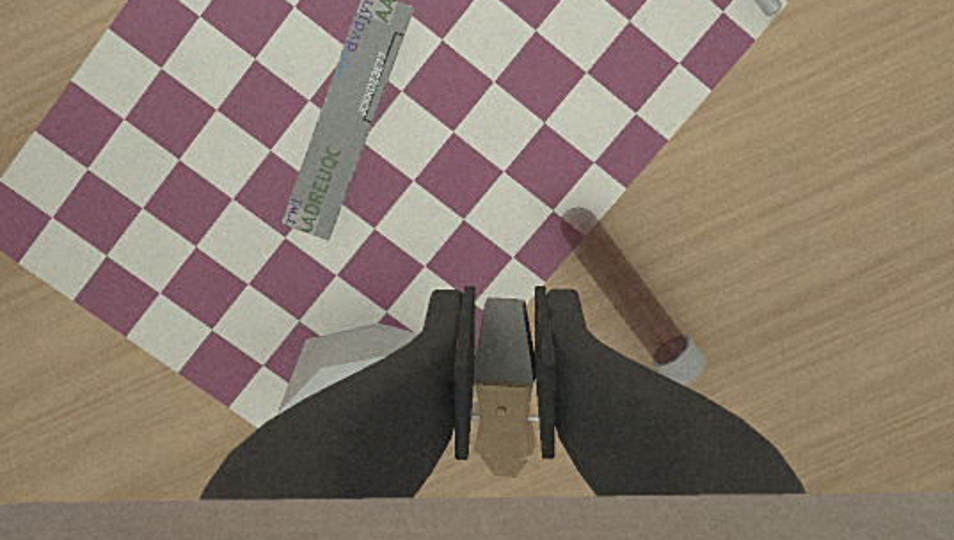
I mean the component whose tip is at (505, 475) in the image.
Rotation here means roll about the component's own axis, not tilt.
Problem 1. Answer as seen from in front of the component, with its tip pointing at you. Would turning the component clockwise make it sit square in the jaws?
yes
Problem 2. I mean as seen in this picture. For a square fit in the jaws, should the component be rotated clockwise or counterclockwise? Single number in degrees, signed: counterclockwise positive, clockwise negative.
10
